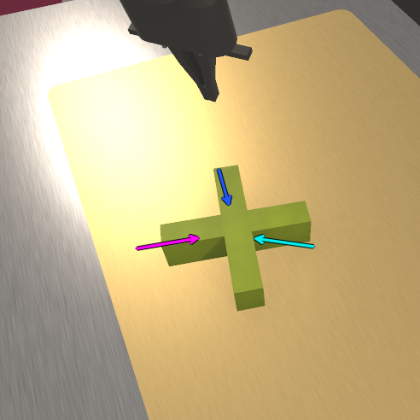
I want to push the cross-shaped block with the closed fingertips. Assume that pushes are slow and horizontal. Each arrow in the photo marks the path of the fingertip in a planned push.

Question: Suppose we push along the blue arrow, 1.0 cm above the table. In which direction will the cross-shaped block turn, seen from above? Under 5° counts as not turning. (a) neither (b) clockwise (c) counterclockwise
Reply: a
